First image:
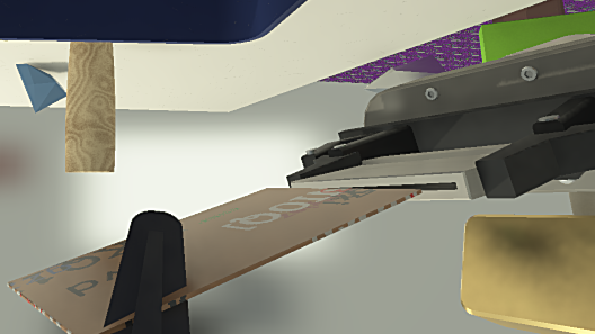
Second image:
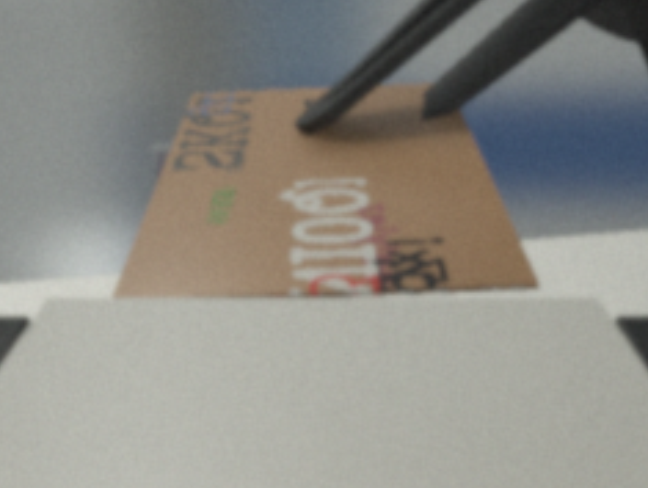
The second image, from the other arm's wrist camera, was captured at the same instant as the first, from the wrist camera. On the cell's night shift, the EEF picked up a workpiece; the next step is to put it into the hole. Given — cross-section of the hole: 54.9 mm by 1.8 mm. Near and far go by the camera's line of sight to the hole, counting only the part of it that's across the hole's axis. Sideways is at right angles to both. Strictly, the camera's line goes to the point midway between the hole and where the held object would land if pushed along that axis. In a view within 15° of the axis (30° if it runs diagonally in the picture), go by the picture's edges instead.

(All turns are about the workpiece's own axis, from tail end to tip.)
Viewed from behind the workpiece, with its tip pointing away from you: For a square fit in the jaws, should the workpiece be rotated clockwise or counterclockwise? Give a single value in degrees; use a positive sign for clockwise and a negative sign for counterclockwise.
30
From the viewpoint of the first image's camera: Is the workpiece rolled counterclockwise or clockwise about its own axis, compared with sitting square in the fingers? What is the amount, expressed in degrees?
counterclockwise, 30 degrees
